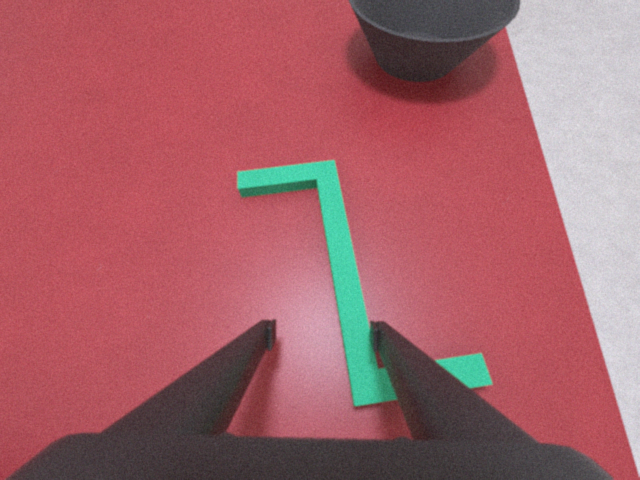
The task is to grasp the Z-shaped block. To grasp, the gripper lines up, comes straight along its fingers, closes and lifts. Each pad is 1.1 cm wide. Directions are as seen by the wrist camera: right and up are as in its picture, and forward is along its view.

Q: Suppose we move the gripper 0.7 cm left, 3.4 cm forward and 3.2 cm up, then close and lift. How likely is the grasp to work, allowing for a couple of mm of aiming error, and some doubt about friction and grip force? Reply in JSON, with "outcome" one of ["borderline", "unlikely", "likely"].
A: {"outcome": "unlikely"}
